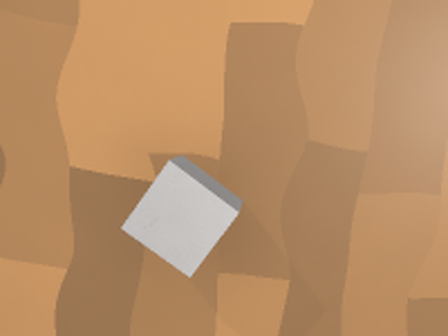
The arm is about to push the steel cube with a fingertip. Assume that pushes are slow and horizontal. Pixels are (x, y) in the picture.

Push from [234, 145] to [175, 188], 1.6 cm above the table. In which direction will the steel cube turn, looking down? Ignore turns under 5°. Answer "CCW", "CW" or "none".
CCW
